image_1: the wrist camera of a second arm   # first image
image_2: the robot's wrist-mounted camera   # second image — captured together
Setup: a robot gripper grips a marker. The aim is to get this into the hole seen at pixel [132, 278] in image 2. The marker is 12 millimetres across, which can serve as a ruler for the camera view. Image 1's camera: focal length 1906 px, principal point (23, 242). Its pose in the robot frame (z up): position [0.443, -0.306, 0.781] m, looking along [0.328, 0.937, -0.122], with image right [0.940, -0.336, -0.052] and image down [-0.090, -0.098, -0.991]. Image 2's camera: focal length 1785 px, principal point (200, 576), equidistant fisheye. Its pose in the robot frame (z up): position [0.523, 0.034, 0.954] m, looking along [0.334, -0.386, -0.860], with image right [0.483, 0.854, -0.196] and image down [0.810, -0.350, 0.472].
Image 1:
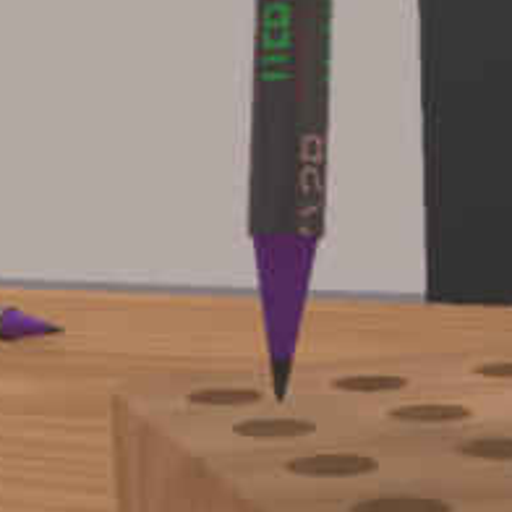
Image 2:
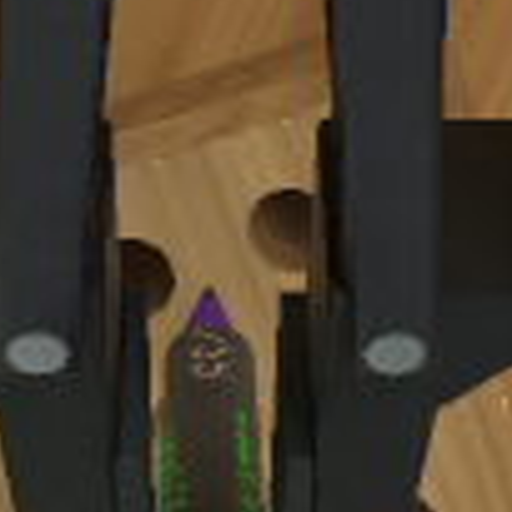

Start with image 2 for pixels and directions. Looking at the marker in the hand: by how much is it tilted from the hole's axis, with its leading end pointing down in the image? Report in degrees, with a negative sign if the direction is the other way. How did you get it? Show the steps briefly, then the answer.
Leading end at (208, 290)
50 mm back along its center line: (210, 455)
If it were straight, that would be at (126, 428)
The difference has a component of 24.2 px down in the image
At about 7.71 px/mm, that's 24.2 / 7.71 = 3.1 mm
Its tail end leans asin(3.1 / 50) = 4° that way, so its leading end points up in the image
=> -4

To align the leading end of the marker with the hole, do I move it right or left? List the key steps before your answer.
Leading end at (208, 290), hole at (132, 278)
Gap along the axis ≈ 1.7 mm
Pushed straight in, it lands at (211, 286)
Its miss has a component of 79.1 px right
Scale that way ≈ 6.84 px/mm
Offset = 79.1 / 6.84 = 11.6 mm
=> left
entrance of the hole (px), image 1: (274, 428)
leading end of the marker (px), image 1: (279, 400)
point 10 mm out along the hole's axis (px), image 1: (271, 361)
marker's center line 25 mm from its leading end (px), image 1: (285, 238)
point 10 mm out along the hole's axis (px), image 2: (115, 301)
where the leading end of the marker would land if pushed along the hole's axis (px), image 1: (280, 411)
